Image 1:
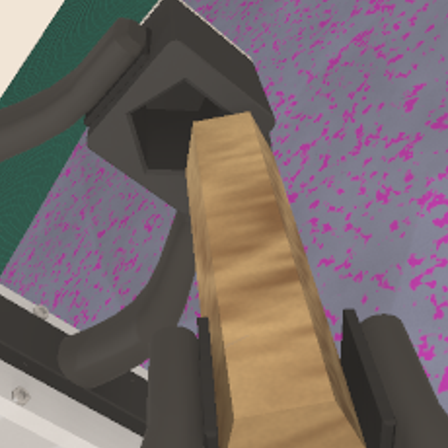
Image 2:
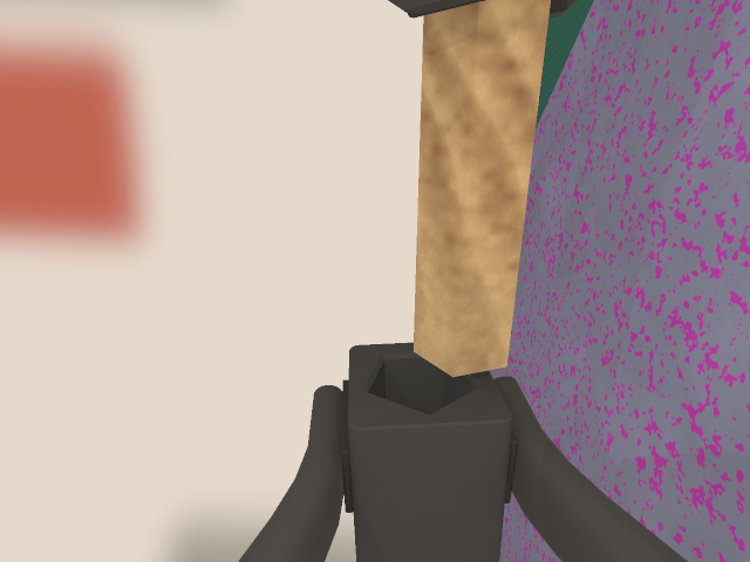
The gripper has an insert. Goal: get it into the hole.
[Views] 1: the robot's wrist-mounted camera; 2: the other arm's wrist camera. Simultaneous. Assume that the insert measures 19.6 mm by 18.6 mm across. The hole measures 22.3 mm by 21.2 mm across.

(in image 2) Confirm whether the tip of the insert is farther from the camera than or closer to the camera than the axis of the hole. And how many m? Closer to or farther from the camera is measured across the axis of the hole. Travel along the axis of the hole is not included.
0.0058 m farther
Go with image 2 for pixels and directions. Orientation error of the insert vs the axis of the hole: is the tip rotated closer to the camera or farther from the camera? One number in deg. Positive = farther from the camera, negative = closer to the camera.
1
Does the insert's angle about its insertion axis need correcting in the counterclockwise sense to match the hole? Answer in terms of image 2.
Yes.
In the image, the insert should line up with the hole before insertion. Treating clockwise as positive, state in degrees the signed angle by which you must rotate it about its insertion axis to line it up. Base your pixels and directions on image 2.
-21°
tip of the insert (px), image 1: [227, 151]
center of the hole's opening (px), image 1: [181, 133]
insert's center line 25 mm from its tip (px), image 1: [240, 212]
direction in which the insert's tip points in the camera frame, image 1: [-0.08, -0.49, 0.87]
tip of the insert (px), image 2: [461, 351]
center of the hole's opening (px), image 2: [420, 376]
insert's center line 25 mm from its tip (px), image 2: [469, 240]
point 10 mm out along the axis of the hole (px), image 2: [420, 334]
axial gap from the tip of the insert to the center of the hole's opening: 0.0032 m
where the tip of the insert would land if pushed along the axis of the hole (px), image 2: [460, 364]
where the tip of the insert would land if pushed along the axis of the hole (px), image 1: [226, 144]
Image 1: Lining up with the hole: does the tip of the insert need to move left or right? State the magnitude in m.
0.0092 m left
